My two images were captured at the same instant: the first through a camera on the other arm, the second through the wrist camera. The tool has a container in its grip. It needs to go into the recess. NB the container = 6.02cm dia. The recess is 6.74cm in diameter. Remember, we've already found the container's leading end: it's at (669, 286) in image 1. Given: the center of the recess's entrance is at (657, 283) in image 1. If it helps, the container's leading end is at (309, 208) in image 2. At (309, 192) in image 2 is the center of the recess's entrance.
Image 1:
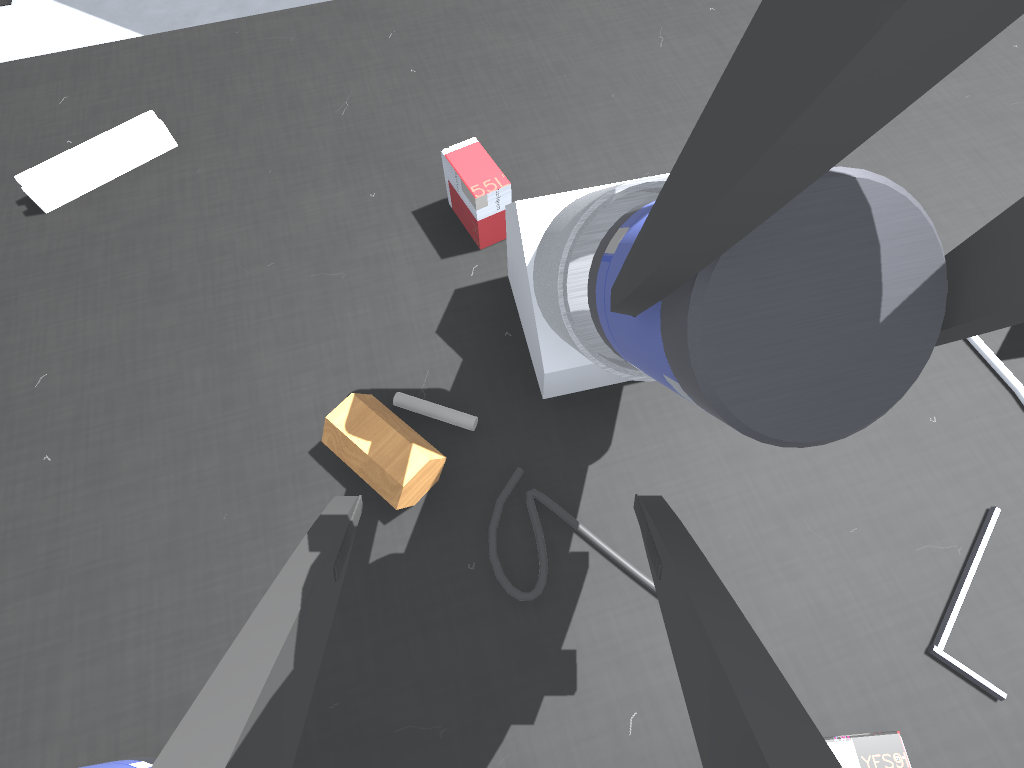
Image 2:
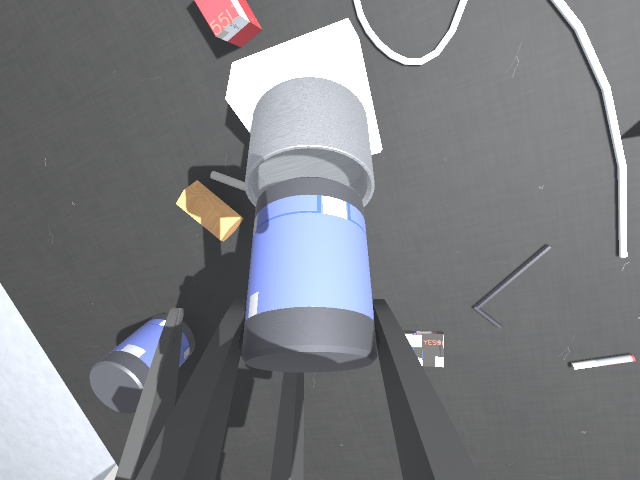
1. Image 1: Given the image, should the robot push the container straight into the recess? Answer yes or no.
Yes. It's lined up and straight, so push it straight in.
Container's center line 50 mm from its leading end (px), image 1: (744, 300)
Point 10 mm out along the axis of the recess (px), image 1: (667, 285)
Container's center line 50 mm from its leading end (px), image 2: (309, 292)
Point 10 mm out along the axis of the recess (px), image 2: (309, 206)
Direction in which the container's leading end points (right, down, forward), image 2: [-0.01, -0.87, 0.49]
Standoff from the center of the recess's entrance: 11.5 mm
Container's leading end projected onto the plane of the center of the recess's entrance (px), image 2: (309, 192)
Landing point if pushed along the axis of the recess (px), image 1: (657, 283)
